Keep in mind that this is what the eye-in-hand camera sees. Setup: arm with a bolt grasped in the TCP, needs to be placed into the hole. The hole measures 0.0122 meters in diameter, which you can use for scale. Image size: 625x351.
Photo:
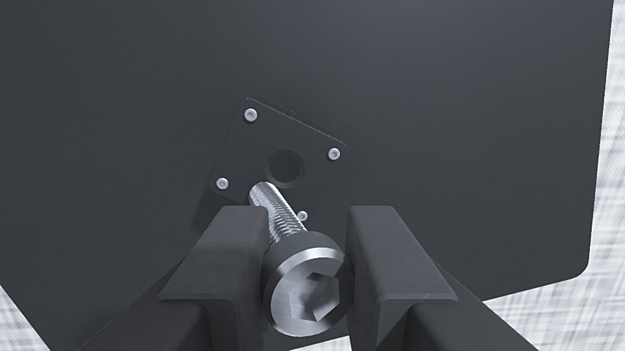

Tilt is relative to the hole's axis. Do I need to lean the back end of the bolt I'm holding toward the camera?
No.
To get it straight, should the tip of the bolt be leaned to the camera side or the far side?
Lean it 6° to the camera side.
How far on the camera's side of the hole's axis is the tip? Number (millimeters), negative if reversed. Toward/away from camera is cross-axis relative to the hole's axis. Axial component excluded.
-11
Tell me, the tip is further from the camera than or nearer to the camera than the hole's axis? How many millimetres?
Further, 11 mm
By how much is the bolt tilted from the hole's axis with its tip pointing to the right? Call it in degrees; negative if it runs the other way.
-13
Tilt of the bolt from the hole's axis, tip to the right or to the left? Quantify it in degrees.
Left, 13°
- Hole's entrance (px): (285, 169)
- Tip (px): (263, 195)
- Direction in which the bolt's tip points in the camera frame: [-0.30, -0.23, 0.92]
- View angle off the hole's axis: 16°
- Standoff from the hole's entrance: 3 mm
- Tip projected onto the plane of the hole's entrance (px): (264, 192)
